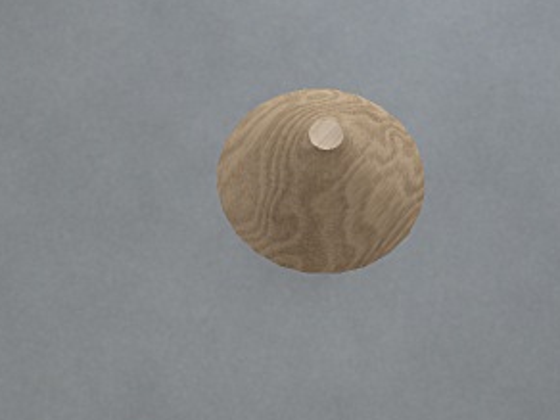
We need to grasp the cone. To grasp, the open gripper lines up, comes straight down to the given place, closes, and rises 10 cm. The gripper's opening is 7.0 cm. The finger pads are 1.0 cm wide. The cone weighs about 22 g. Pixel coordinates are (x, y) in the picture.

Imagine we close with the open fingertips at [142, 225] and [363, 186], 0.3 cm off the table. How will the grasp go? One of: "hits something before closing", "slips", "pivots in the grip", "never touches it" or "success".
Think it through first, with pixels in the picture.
Way in: a finger hits the cone at [366, 150].
Answer: hits something before closing
